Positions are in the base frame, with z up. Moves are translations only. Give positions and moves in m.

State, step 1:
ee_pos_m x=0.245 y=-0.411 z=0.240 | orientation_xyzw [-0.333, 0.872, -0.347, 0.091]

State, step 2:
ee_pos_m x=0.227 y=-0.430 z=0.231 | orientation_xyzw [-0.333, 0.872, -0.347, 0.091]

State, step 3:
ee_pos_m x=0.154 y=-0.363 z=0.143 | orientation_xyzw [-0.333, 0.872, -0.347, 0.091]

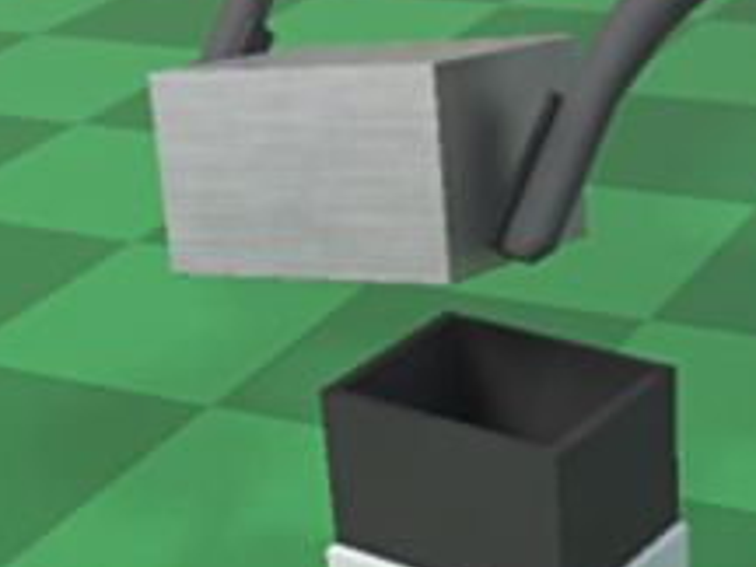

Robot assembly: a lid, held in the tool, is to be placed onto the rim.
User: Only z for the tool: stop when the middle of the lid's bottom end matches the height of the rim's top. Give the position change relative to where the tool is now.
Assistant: x=0.000 y=0.000 z=-0.017
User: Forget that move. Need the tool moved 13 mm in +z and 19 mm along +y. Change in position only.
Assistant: x=0.000 y=0.019 z=0.013
